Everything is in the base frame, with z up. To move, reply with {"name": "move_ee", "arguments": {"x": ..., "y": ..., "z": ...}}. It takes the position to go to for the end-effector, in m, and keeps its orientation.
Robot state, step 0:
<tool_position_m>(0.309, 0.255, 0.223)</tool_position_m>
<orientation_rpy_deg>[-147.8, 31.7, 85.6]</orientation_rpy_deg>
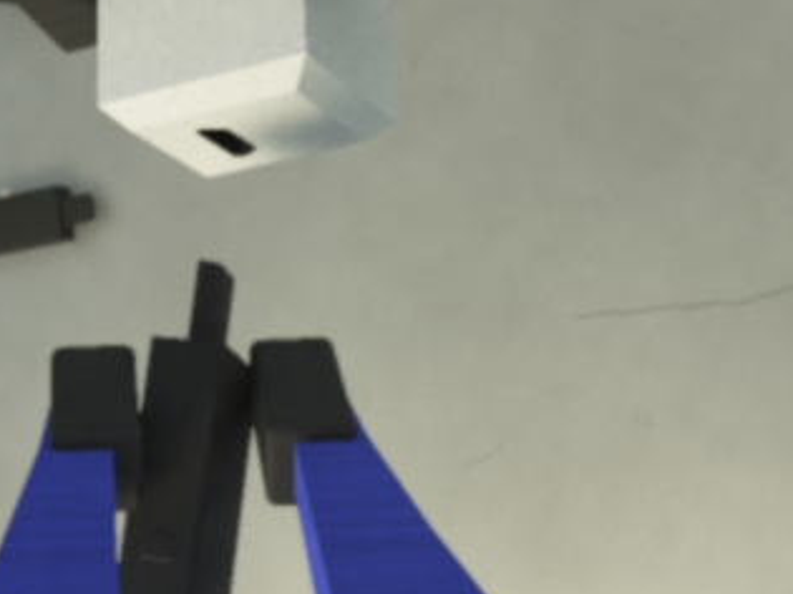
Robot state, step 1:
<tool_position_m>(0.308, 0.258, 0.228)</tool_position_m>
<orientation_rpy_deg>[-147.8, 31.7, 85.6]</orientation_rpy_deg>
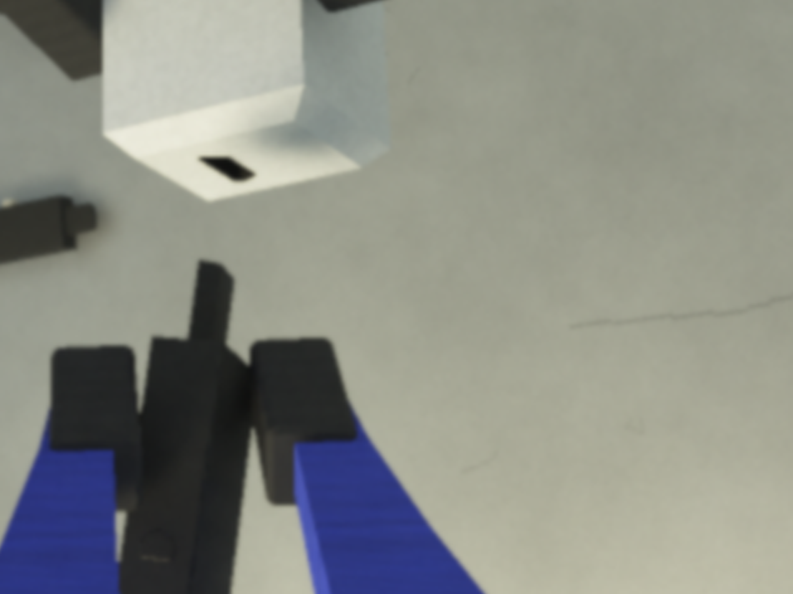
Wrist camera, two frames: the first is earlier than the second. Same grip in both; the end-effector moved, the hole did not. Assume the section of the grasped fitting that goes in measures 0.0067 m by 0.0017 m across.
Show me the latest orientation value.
[-147.8, 31.7, 85.6]
